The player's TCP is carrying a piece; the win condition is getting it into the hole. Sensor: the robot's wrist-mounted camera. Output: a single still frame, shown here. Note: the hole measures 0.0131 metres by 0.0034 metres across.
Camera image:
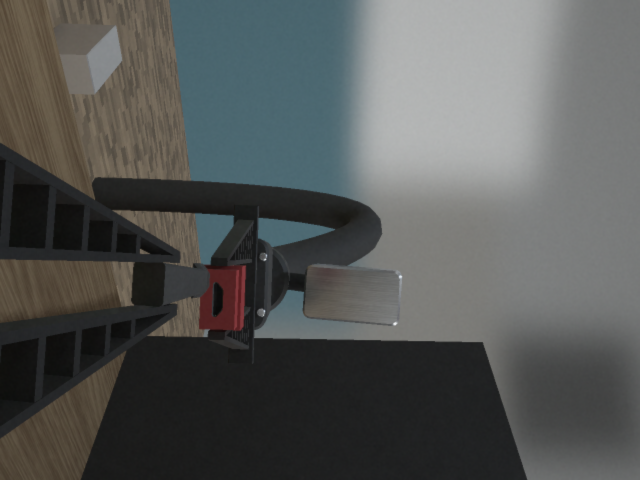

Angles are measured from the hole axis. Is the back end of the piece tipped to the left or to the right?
left
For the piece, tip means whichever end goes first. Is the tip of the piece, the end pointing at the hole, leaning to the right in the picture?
Yes
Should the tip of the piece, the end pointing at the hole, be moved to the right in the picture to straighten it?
No
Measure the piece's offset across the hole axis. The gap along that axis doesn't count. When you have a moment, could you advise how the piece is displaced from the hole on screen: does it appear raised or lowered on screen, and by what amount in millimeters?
Raised, 8.9 mm
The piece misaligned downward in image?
No
